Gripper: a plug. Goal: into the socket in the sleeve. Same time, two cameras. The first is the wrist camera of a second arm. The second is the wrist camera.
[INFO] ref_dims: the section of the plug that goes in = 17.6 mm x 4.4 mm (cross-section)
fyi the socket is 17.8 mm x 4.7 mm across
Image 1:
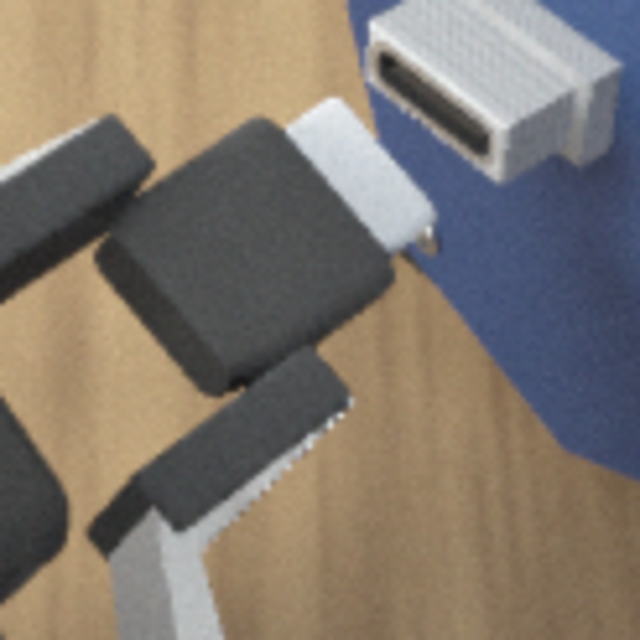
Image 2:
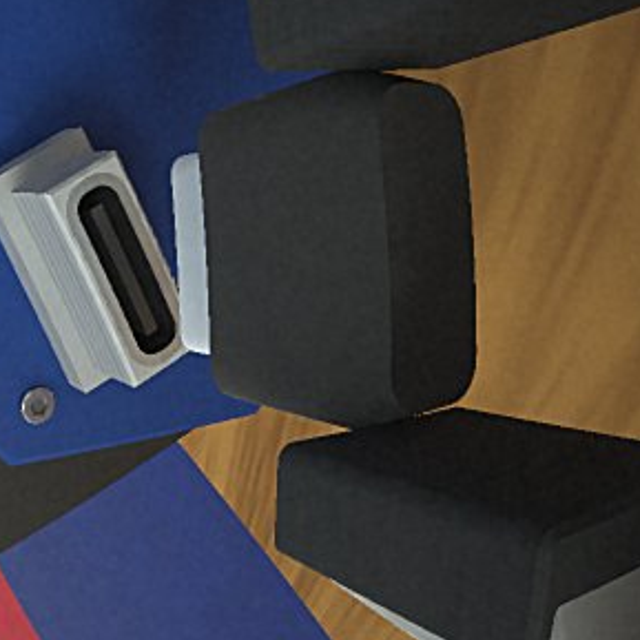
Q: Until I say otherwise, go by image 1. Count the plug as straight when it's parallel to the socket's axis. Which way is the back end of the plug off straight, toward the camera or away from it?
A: Toward the camera, by 3.6°.

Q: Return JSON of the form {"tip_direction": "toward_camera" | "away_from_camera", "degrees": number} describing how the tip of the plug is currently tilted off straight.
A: {"tip_direction": "away_from_camera", "degrees": 3.6}

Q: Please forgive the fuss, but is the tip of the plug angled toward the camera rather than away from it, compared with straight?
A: No

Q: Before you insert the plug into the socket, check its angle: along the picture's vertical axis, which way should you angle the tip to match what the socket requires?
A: Down

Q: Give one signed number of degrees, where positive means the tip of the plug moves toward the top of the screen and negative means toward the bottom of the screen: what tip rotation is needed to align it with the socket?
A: -4.3

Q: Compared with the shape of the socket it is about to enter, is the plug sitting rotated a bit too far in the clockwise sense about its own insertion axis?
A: Yes

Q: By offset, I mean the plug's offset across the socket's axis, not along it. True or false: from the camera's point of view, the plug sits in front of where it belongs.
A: False

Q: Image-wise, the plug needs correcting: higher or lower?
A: Higher
